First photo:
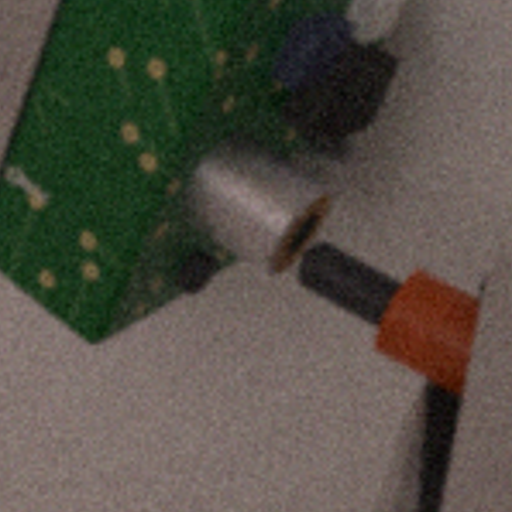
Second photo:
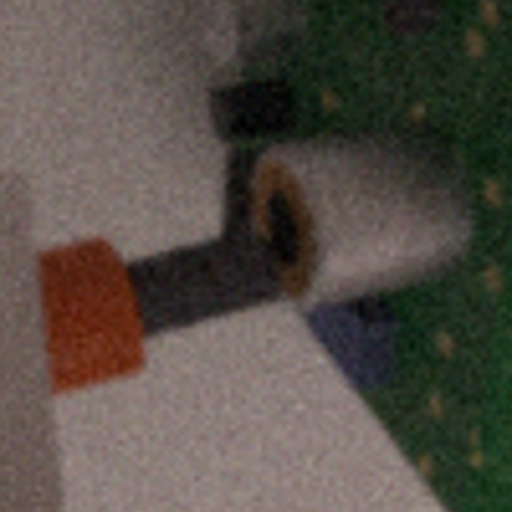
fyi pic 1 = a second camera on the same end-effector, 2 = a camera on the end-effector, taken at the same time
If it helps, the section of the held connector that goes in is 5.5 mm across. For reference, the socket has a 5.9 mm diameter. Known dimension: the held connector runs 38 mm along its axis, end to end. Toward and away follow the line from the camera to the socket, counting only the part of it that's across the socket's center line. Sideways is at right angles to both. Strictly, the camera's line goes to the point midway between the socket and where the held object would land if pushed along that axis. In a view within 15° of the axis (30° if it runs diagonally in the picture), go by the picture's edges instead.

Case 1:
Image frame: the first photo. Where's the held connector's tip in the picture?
(306, 260)
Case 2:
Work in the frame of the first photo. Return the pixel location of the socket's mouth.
(302, 233)
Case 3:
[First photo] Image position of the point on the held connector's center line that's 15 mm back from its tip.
(431, 327)
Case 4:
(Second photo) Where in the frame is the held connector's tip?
(269, 262)
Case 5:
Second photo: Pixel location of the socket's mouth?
(283, 229)
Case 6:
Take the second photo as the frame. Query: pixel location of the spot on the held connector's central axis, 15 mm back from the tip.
(62, 319)
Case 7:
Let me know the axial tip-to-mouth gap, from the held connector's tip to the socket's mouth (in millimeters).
2.8 mm
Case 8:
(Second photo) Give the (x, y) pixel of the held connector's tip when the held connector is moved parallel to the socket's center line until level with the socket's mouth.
(306, 255)
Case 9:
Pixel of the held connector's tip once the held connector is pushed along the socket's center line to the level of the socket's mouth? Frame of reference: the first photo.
(285, 245)
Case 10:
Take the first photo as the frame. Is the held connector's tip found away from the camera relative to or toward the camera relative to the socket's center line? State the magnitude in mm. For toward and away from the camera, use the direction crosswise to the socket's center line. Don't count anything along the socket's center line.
toward, 3.2 mm
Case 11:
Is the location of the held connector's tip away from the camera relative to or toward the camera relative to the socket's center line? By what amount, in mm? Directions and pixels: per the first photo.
toward, 3.2 mm
